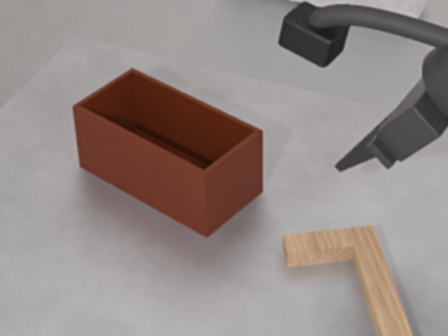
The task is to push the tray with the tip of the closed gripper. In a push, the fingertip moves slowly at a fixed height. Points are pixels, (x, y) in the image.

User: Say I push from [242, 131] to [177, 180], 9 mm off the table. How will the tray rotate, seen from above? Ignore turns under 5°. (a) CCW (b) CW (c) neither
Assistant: b

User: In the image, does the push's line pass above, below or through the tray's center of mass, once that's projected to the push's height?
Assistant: Below it

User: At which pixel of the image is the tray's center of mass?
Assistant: [168, 154]
